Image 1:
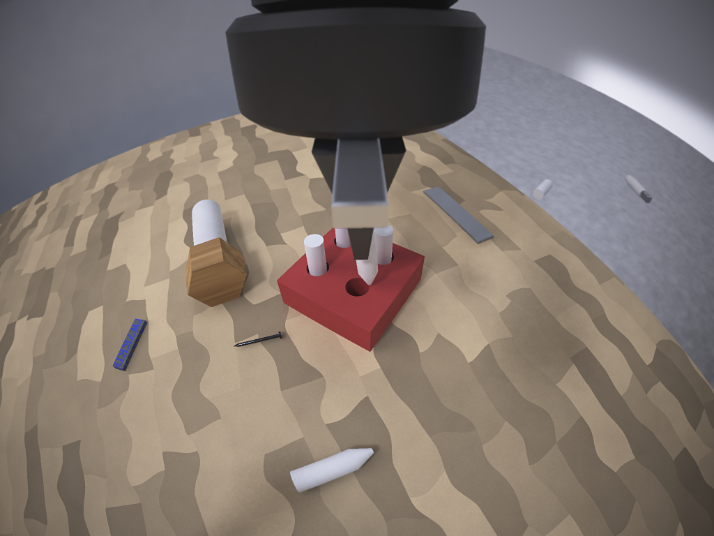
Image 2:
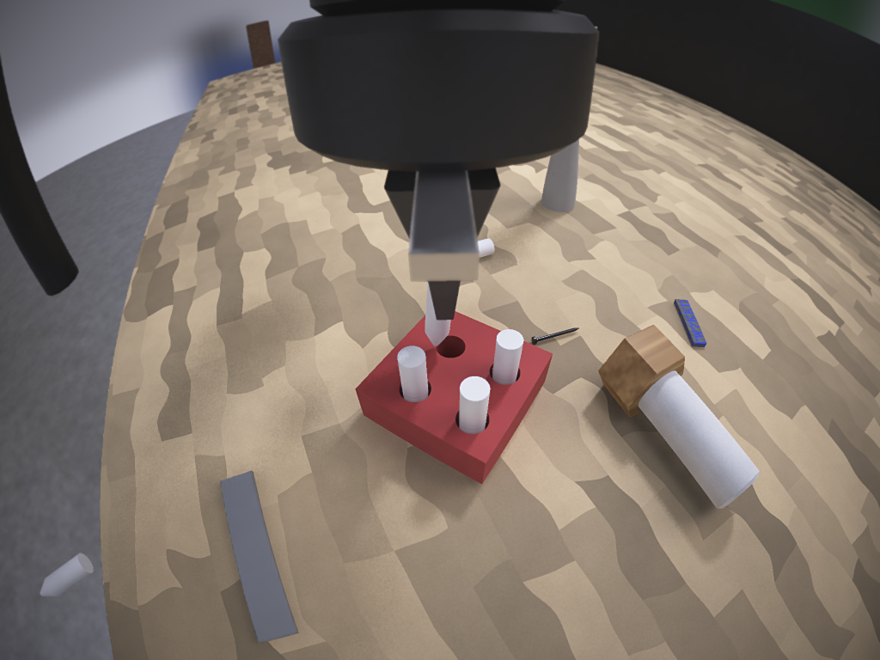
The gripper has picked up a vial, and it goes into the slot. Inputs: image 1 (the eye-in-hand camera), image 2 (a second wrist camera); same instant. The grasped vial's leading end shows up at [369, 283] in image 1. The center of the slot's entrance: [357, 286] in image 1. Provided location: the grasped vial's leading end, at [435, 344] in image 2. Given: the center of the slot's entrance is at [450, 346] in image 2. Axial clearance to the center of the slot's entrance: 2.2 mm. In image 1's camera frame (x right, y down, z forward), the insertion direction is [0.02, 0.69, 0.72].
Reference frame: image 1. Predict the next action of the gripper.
Tilt the vial's back end 5 deg right and 3 deg toward the camera, pivoting on its bottom. Shift the vial 6.1 mm left. Then push it straight in.
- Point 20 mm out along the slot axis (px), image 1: [356, 258]
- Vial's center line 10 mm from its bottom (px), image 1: [367, 268]
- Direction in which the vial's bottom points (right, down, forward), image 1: [0.11, 0.72, 0.68]
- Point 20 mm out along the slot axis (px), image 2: [450, 311]
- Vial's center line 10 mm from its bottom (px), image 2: [437, 327]
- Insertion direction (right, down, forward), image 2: [0.02, 0.69, 0.72]
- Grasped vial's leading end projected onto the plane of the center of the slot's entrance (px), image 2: [435, 347]
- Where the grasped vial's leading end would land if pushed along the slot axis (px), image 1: [369, 286]
